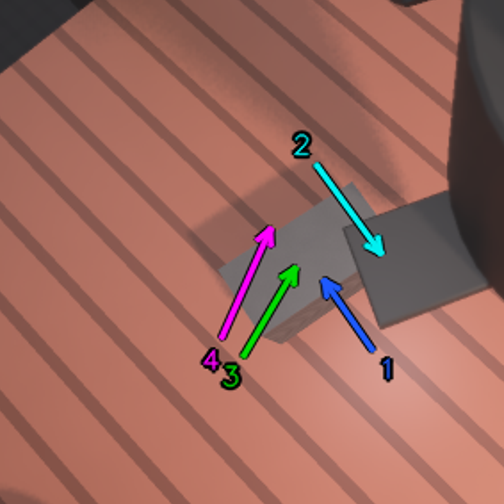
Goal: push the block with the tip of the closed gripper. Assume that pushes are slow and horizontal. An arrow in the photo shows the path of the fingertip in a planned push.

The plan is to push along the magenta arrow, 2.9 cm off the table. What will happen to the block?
It slides, and turns clockwise by about 35° (seen from above).
